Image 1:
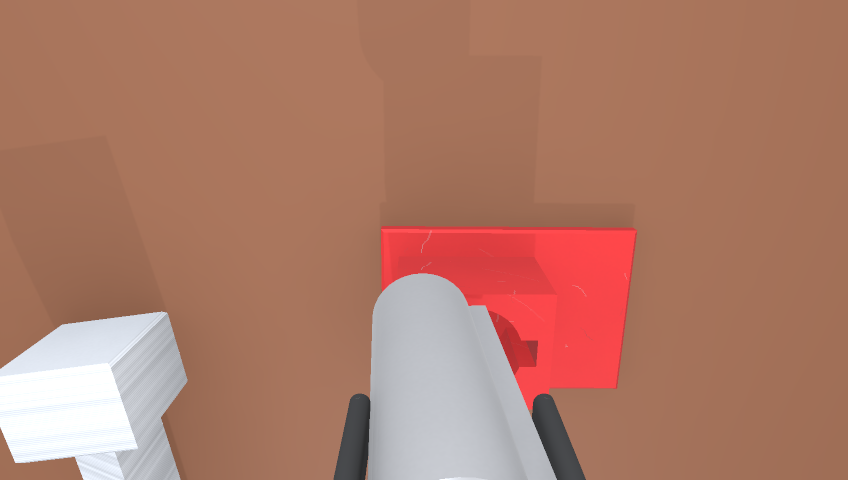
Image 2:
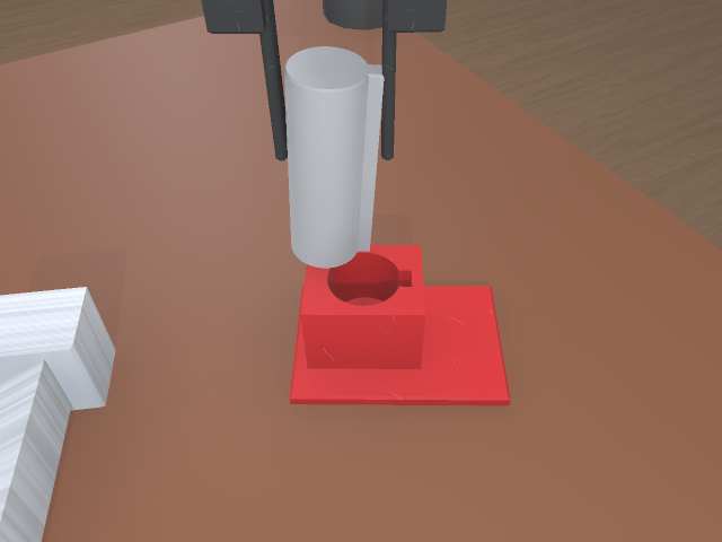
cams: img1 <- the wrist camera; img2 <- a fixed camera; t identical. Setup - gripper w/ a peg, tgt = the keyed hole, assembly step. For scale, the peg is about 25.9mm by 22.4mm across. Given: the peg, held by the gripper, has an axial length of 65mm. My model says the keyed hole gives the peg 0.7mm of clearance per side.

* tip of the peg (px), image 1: (421, 317)
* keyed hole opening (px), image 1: (473, 353)
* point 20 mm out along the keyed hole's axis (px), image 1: (482, 399)
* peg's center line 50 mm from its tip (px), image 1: (444, 468)
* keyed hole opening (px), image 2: (363, 278)
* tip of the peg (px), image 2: (325, 244)
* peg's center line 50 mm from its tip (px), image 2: (326, 116)
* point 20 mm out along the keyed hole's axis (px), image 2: (363, 232)
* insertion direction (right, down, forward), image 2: [0.01, 0.71, 0.71]
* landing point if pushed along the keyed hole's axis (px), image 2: (325, 253)
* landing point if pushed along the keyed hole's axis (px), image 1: (420, 310)

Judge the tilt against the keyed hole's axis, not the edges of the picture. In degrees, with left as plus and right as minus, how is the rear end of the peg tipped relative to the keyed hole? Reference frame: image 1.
-3°

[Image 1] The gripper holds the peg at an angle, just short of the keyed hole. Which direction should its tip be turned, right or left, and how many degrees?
Right, 3 degrees

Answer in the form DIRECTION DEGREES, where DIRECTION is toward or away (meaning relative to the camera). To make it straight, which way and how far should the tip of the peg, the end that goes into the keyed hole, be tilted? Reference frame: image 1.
away 2

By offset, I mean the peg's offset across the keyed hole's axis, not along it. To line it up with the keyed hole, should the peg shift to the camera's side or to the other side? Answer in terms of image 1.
the other side

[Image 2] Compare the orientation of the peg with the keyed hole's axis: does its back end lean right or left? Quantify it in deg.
right, 4 deg

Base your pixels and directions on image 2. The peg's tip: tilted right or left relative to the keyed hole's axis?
left
